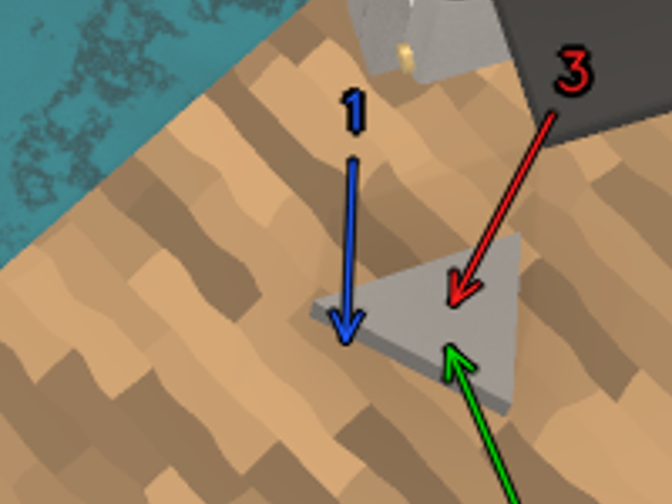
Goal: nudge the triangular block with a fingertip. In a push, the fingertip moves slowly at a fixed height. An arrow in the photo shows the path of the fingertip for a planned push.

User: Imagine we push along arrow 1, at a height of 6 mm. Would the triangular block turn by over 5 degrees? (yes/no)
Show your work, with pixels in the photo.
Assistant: The push goes from (353, 161) to (345, 339).
In the photo, it goes mostly down.
The center of mass is at (445, 319).
The push's line passes left of the center of mass.
Pushing down, left of the center of mass, turns it counterclockwise.
Answer: yes
